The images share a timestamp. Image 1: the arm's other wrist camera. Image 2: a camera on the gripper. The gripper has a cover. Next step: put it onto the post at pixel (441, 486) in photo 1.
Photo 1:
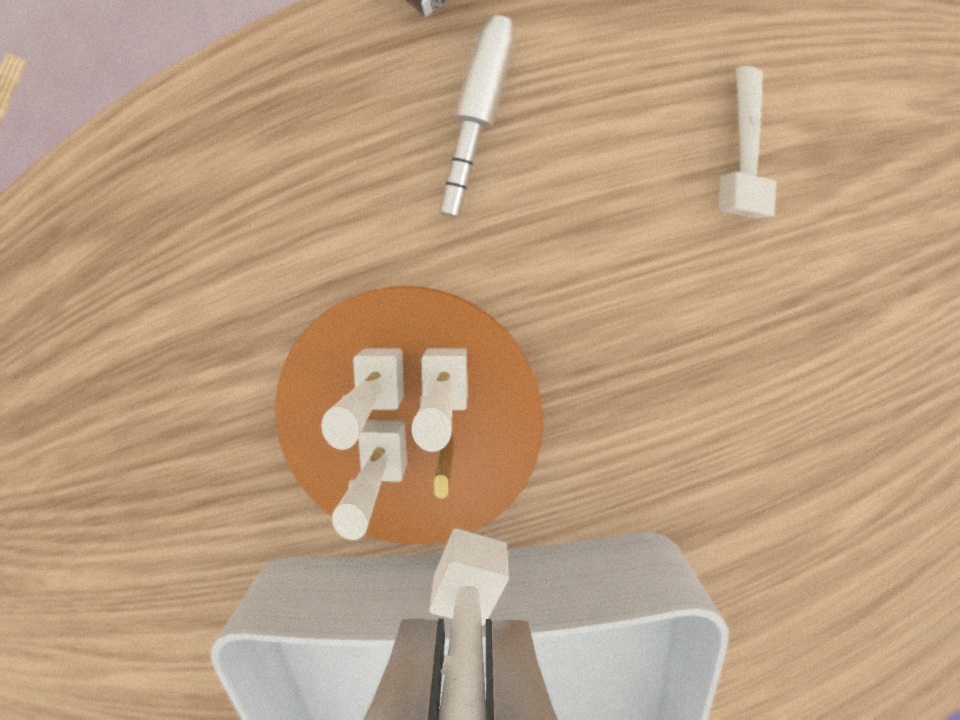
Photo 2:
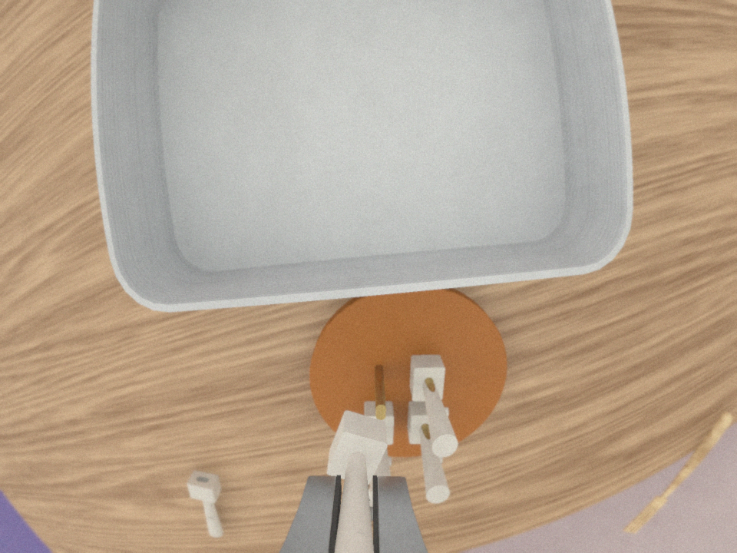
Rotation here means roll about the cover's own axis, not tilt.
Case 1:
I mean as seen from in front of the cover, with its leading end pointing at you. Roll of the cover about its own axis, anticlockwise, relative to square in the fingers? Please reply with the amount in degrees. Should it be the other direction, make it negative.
19
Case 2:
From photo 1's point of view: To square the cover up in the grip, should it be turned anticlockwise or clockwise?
anticlockwise
